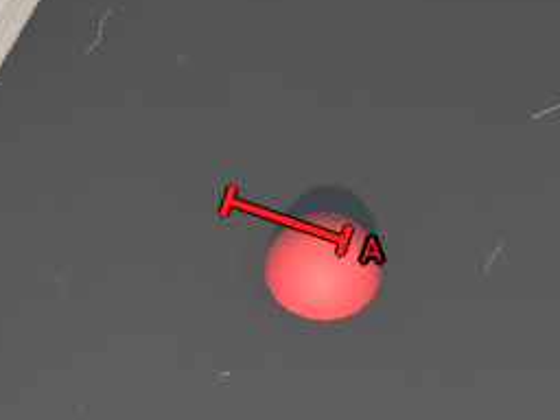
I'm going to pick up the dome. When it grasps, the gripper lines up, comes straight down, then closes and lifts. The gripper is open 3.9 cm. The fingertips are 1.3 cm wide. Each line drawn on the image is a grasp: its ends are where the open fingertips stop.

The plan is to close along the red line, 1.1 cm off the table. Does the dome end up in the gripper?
No.
